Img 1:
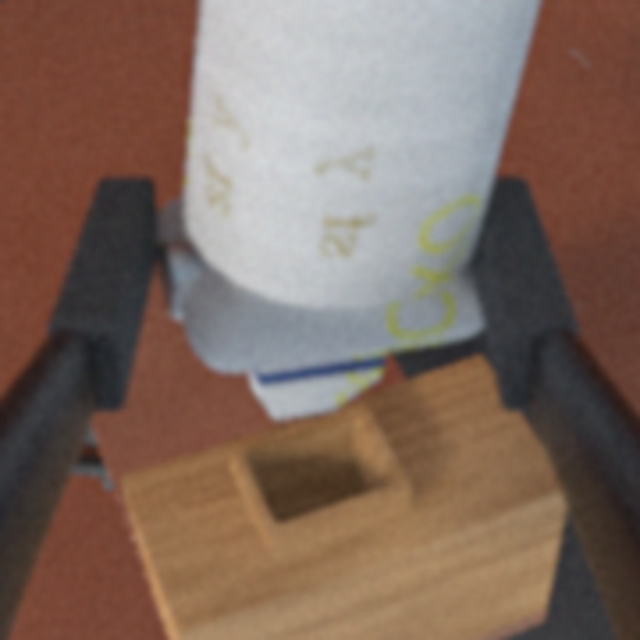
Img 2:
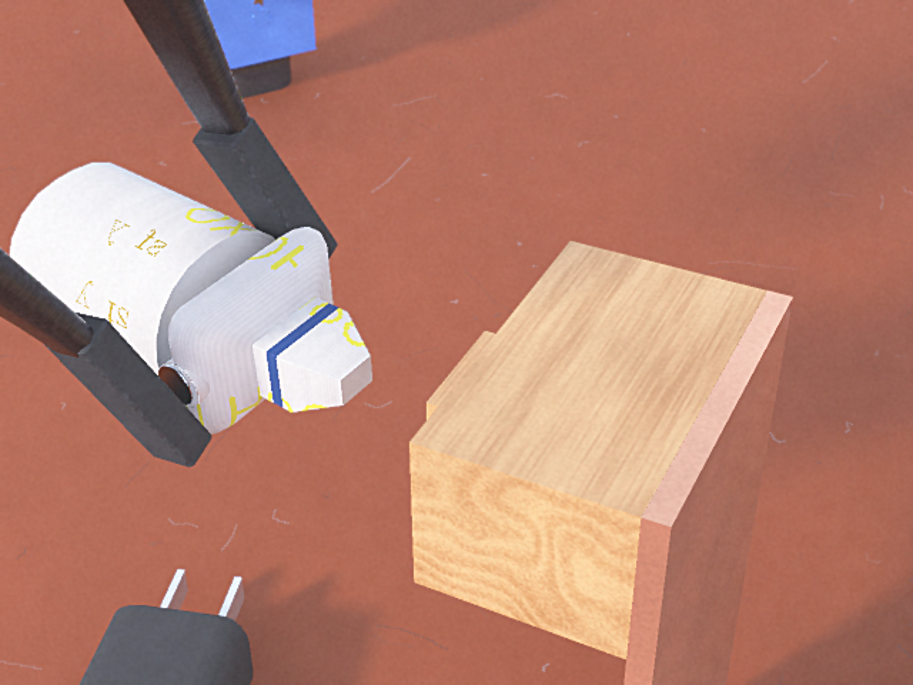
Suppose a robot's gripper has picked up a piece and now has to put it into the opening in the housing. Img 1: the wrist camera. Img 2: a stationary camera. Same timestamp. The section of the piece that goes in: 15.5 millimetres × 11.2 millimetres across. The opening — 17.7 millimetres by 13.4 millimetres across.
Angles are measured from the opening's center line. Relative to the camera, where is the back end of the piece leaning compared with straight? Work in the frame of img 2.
Away from the camera

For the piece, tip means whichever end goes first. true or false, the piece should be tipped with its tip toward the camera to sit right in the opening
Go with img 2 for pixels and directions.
false

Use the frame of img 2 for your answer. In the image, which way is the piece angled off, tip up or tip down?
Tip down

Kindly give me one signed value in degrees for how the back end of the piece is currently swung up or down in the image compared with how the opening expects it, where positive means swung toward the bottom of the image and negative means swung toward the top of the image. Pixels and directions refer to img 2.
-8°

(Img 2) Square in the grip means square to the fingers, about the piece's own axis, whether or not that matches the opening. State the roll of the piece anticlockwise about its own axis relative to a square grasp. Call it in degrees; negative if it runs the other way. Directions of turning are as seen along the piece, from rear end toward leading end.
19

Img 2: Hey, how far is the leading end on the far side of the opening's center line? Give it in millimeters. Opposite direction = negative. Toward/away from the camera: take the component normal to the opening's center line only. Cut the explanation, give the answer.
-2.4

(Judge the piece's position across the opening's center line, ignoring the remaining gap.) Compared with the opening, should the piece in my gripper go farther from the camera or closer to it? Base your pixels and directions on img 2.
It should go farther from the camera.

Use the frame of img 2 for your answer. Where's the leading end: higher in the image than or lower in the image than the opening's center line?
lower

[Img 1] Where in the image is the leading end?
[297, 398]

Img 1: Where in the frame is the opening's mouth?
[318, 468]

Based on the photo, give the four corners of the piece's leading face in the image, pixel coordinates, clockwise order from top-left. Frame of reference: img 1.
[262, 387], [319, 379], [332, 409], [275, 419]

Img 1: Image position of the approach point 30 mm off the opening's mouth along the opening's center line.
[307, 315]

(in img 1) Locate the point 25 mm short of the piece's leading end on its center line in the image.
[325, 246]

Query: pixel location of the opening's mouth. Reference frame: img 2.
[456, 405]

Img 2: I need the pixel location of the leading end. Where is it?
[356, 380]

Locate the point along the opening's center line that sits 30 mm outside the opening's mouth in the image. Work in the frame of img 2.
[295, 355]

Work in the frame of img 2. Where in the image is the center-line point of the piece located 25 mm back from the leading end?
[244, 324]

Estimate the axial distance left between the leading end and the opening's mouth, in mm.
16.9

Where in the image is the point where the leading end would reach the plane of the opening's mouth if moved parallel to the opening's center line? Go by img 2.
[450, 409]

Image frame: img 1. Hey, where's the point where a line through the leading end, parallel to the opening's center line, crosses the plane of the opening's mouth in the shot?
[305, 478]

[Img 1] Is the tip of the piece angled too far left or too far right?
Too far left

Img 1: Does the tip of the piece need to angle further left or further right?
Further right
